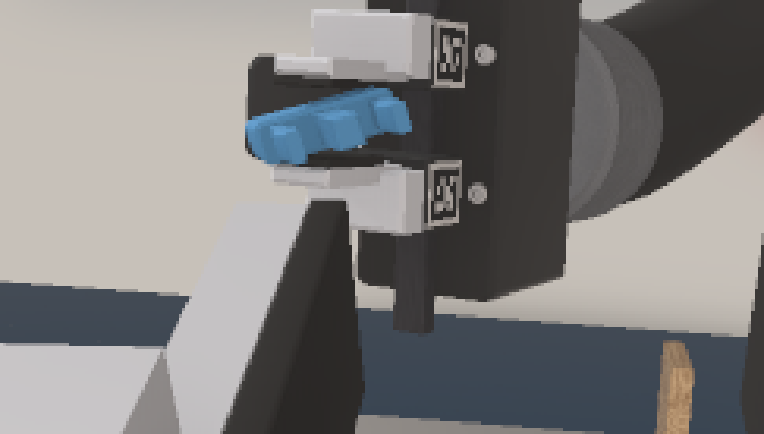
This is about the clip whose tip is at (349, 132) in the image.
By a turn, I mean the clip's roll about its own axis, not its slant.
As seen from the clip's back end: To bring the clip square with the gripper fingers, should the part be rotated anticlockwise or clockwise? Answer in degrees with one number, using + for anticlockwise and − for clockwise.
18
